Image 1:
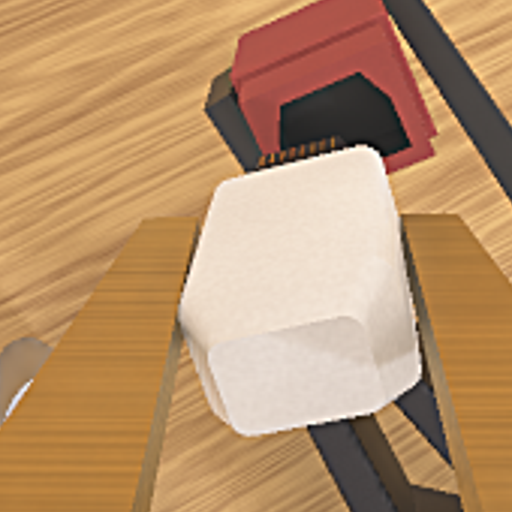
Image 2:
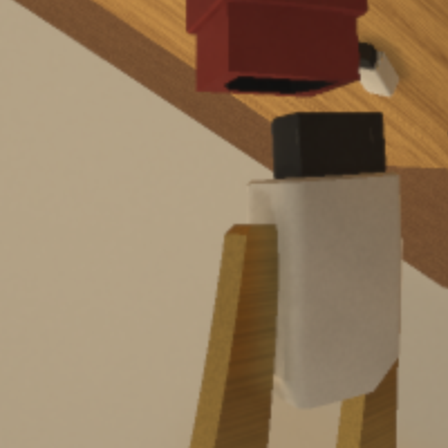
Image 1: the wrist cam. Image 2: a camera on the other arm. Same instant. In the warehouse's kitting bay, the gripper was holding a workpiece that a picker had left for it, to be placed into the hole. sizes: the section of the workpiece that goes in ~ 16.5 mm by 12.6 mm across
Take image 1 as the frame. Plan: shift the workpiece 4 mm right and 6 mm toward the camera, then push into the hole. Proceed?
No. Tilt the workpiece's back end 2.9 degrees right, pivoting on its leading end. Roll it 7.4 degrees counterclockwise, as seen from its back end. Then make that move, and push it straight in.
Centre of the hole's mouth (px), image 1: [337, 129]
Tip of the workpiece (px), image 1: [310, 186]
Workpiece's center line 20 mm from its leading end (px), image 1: [305, 252]
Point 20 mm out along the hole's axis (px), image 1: [345, 181]
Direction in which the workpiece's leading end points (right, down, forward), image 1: [0.12, -0.35, 0.93]
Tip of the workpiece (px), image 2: [320, 116]
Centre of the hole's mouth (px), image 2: [274, 86]
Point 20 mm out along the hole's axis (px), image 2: [274, 206]
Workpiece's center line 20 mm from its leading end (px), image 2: [325, 240]
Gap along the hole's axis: 5 mm
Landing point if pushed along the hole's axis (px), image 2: [319, 83]
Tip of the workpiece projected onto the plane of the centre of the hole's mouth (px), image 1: [310, 172]
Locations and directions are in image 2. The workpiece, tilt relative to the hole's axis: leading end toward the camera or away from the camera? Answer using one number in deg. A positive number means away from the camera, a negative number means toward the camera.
-1.2
